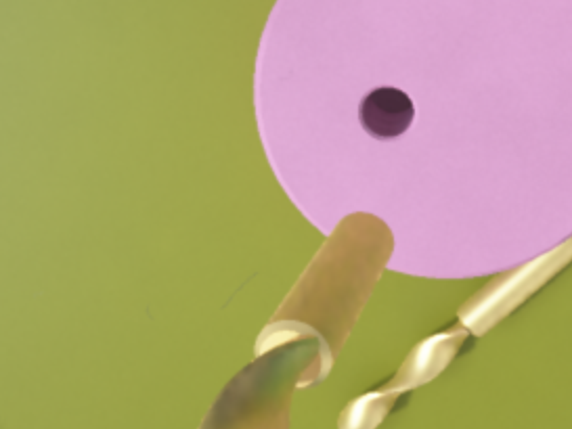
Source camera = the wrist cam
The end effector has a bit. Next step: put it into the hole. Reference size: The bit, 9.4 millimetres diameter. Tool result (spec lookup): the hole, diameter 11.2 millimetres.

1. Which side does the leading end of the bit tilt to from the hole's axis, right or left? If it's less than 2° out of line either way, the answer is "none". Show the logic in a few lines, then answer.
Leading end at [365, 238]
30 mm back along its center line: [305, 335]
If it were straight, that would be at [343, 332]
The difference has a component of 36.7 px left
At about 8.23 px/mm, that's 36.7 / 8.23 = 4.5 mm
Its tail end leans asin(4.5 / 30) = 9° that way, so its leading end points right
Answer: right
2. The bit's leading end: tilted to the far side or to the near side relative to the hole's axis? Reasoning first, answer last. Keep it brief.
Leading end at [365, 238]
30 mm back along its center line: [305, 335]
If it were straight, that would be at [343, 332]
The difference has a component of 13.1 px to the far side
At about 7.34 px/mm, that's 13.1 / 7.34 = 1.8 mm
Its tail end leans asin(1.8 / 30) = 3° that way, so its leading end points to the near side
Answer: near side
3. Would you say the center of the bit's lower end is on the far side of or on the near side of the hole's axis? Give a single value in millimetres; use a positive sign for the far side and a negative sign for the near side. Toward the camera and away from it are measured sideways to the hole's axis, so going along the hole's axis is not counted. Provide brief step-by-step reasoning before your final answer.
Leading end at [365, 238], hole at [388, 113]
Gap along the axis ≈ 70.0 mm
Pushed straight in, it lands at [393, 112]
Its miss has a component of 2.2 px to the near side
Scale that way ≈ 4.55 px/mm
Offset = 2.2 / 4.55 = 0.5 mm
Answer: -0.5
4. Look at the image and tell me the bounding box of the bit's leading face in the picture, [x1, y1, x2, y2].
[340, 215, 389, 261]
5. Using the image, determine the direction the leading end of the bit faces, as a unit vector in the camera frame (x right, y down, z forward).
[0.13, -0.32, 0.94]
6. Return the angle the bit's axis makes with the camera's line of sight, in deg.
28
